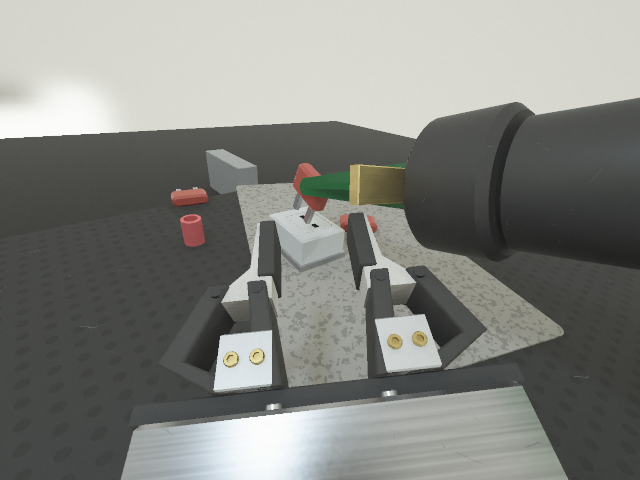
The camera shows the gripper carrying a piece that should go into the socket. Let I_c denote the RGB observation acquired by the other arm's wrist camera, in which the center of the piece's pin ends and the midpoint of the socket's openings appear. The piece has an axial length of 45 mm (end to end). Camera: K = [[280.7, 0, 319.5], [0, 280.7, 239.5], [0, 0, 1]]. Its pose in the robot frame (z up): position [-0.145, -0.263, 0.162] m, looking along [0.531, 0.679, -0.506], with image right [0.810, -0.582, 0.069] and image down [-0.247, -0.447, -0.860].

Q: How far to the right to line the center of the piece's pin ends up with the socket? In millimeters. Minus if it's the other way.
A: +8.2

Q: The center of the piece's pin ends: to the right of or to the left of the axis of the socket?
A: left

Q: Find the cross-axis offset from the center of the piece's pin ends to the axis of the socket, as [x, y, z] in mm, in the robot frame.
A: [14.0, 6.0, 0.0]

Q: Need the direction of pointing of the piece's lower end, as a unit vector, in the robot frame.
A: [-0.15, 0.25, -0.96]

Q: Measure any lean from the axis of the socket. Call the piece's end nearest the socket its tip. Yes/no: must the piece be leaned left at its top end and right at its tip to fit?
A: yes

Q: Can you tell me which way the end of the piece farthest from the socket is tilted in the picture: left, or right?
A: Right
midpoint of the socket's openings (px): [308, 221]

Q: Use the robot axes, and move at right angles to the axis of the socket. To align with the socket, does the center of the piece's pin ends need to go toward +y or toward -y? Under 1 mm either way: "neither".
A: +y
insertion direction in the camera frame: [-0.07, 0.86, 0.51]
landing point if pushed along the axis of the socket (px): [300, 226]

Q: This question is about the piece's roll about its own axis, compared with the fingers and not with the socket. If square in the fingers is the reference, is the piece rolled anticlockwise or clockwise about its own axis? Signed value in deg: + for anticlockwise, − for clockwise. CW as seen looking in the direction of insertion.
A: 0.0
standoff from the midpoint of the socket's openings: 12.4 mm

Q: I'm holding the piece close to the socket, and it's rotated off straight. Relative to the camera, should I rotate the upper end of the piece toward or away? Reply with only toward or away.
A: away

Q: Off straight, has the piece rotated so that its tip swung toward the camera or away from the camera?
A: Away from the camera

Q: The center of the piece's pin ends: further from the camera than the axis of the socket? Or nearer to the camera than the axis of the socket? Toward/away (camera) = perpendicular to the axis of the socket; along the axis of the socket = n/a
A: nearer
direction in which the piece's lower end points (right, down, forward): [-0.34, 0.74, 0.58]
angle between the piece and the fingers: 57.0°
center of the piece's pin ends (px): [300, 215]
